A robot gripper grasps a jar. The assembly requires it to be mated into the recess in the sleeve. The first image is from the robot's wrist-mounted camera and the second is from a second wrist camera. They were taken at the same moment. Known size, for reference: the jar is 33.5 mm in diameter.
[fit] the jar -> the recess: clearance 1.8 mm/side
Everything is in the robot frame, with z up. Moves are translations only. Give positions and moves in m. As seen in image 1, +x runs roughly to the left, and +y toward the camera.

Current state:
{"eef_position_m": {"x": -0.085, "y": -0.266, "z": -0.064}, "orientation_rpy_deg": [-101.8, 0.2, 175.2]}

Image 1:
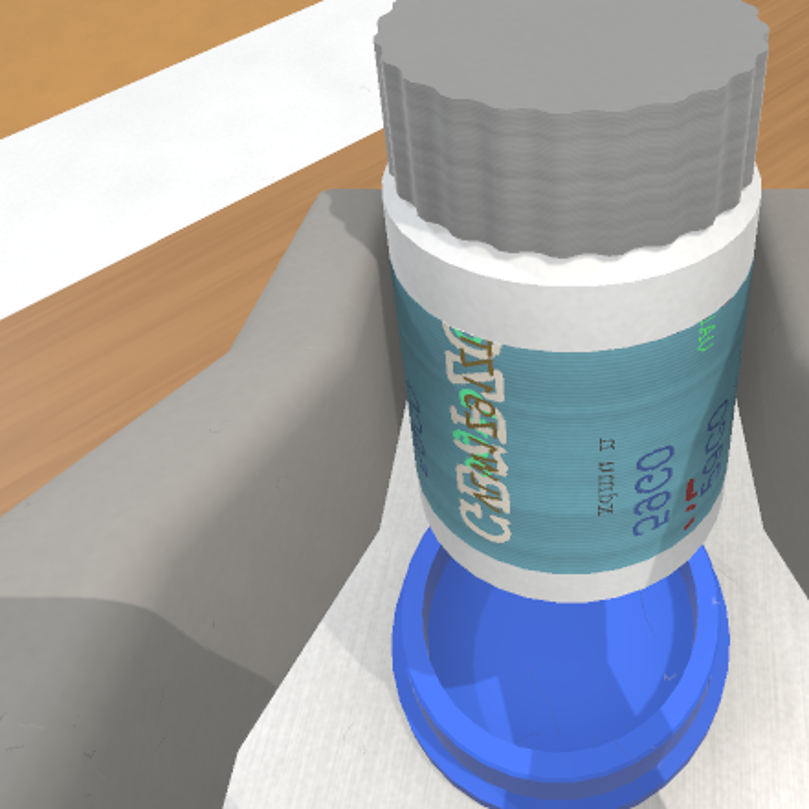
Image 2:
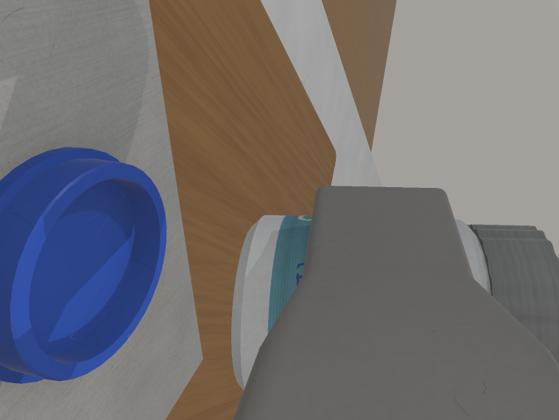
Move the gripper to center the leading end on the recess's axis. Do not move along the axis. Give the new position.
{"x": -0.083, "y": -0.266, "z": -0.064}
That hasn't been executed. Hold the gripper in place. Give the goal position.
{"x": -0.085, "y": -0.266, "z": -0.064}
